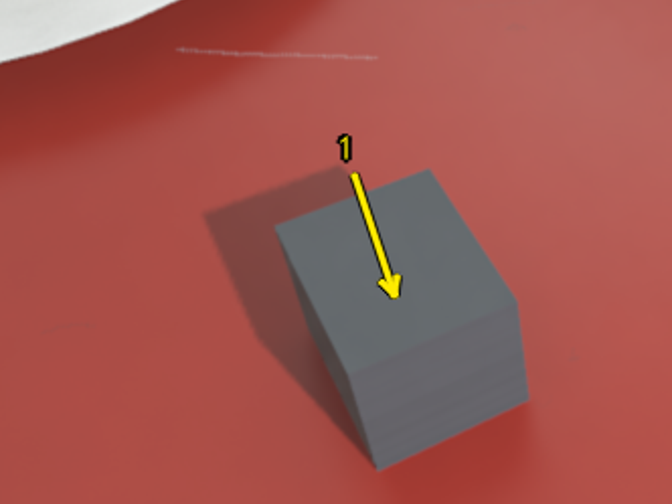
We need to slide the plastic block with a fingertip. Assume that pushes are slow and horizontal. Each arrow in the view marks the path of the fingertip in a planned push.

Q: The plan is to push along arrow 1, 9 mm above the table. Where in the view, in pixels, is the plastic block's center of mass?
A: [404, 314]

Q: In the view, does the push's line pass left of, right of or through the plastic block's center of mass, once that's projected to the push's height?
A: Through it

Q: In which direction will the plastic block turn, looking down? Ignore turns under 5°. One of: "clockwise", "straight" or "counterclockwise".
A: straight
